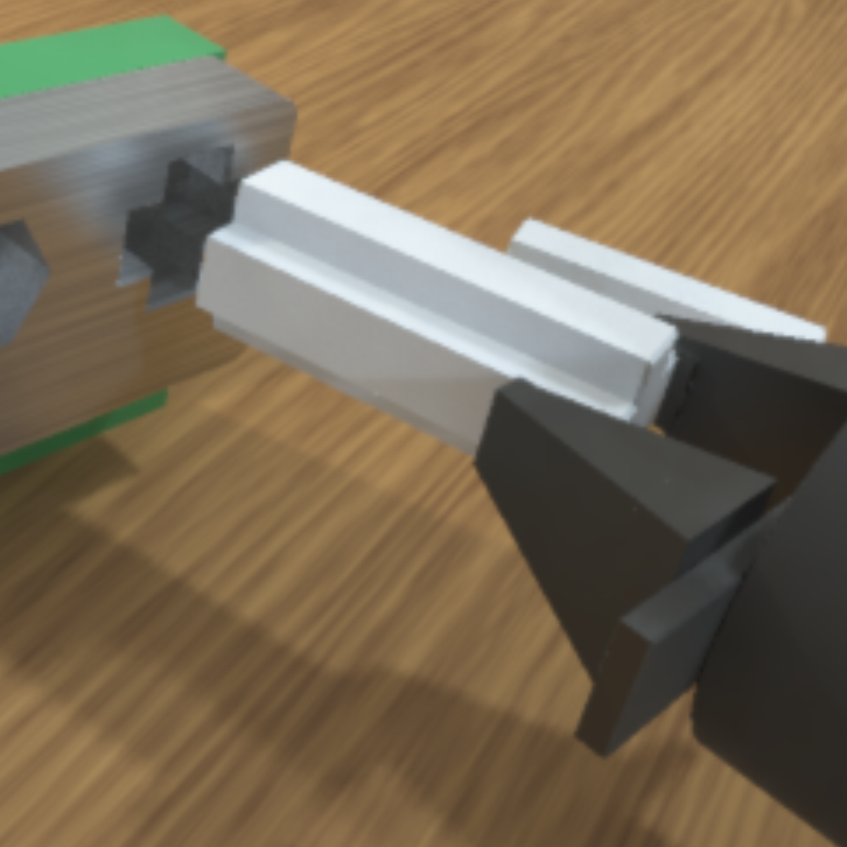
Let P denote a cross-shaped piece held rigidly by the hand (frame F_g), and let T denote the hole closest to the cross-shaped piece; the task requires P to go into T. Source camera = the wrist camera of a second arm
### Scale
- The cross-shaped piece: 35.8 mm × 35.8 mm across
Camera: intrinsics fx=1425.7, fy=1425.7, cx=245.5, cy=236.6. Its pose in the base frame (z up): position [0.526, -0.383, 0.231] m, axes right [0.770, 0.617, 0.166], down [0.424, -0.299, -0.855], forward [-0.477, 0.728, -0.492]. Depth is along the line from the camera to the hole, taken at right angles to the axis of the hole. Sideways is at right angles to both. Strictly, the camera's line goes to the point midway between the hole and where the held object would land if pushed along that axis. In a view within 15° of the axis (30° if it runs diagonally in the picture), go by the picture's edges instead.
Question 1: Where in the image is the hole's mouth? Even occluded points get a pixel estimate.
(190, 228)
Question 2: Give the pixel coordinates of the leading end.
(244, 242)
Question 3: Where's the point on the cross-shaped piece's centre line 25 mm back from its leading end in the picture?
(343, 287)
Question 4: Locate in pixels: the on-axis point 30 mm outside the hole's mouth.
(284, 295)
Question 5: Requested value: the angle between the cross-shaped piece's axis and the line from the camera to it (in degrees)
66
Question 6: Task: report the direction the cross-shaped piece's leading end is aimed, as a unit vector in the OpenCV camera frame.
[-0.83, -0.38, 0.41]
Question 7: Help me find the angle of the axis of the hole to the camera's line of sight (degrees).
53
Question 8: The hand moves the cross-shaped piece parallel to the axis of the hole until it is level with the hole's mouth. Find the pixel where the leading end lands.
(210, 219)
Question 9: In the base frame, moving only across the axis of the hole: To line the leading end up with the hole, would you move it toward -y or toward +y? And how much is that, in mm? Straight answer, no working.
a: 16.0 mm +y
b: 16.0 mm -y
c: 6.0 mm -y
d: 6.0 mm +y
c
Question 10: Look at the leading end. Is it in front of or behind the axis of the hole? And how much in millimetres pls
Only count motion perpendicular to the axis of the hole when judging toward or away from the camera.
4.2 mm behind
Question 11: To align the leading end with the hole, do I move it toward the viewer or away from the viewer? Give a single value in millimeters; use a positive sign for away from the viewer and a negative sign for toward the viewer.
-4.2
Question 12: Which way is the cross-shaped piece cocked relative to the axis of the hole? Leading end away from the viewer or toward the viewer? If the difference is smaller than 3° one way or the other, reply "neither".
Toward
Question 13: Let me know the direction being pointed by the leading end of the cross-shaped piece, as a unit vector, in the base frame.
[-1.00, -0.09, -0.02]
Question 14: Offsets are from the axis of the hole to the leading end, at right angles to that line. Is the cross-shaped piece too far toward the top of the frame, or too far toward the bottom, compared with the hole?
Too far toward the top
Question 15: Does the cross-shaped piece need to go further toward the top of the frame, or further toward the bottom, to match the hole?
Further toward the bottom
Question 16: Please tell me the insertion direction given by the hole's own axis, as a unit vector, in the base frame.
[-0.99, 0.14, 0.00]
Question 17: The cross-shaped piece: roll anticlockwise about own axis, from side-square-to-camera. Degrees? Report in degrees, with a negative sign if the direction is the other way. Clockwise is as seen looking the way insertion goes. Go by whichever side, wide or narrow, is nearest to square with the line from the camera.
30
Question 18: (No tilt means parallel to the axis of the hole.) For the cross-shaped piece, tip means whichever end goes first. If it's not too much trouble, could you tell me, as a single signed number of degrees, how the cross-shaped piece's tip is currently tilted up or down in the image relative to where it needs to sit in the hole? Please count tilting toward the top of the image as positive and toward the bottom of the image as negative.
-9°
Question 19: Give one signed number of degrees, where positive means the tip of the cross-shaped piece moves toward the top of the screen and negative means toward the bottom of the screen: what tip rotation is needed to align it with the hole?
9
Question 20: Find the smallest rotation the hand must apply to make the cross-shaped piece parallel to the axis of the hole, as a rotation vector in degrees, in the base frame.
[0, 1, -13]
